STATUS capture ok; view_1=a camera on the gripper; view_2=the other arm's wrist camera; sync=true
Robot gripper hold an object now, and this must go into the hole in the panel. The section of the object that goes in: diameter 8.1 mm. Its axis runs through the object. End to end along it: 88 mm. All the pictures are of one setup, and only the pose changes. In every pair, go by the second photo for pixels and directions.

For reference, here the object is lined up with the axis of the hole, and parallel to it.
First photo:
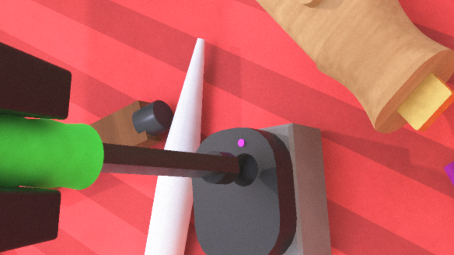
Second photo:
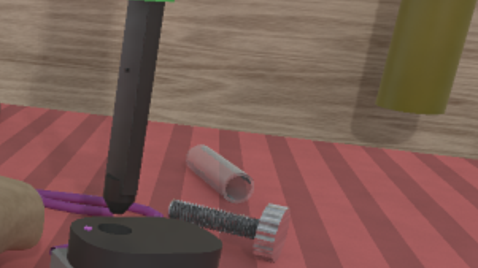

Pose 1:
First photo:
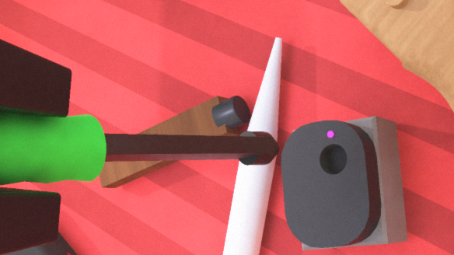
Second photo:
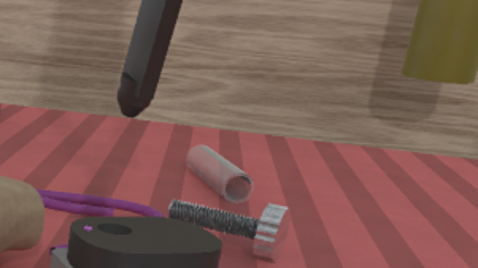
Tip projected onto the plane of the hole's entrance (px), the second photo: (112, 231)
